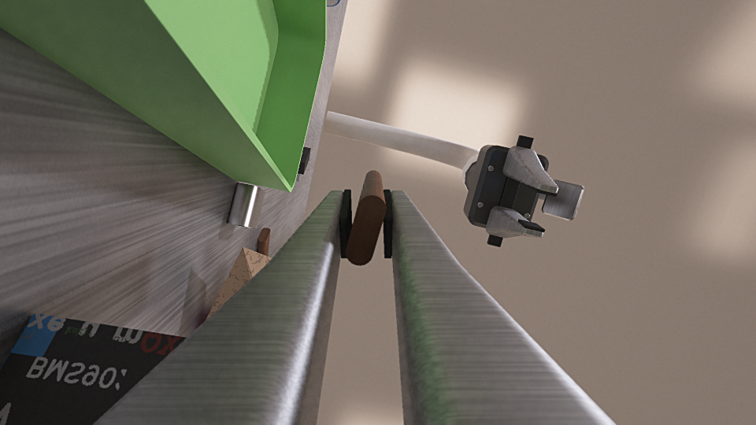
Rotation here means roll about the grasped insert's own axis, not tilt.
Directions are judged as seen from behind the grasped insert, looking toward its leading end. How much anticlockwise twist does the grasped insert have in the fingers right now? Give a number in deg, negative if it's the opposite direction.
-16
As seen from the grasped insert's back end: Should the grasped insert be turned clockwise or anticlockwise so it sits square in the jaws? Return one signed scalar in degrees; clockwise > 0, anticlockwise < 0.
-16
